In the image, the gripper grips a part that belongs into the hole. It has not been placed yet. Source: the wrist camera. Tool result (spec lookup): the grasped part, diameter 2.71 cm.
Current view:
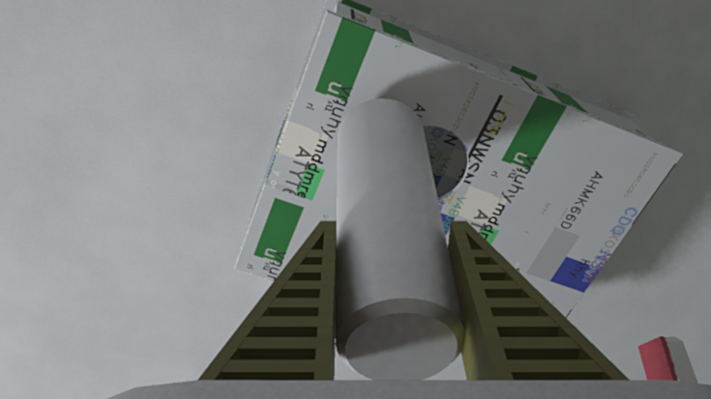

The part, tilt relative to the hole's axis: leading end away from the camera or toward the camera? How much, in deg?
toward, 10°
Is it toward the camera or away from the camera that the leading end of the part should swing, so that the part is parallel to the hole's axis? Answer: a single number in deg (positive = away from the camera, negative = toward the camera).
10
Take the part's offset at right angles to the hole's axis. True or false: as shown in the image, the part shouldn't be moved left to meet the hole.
True
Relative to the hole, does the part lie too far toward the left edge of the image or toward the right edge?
It lies too far toward the left edge.
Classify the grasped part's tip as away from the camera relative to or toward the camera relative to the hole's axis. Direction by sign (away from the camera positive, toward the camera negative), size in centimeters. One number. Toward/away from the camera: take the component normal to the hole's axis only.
-1.61
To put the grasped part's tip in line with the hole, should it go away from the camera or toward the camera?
away
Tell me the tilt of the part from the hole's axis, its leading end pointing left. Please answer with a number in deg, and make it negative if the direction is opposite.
-2
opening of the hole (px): (426, 165)
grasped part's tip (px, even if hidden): (380, 133)
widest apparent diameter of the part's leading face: 73 px
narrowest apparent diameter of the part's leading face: 62 px
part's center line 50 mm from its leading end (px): (390, 238)
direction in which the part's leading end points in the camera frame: [-0.01, -0.62, 0.78]
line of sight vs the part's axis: 32°
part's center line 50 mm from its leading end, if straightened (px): (390, 209)
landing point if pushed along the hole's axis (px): (379, 129)
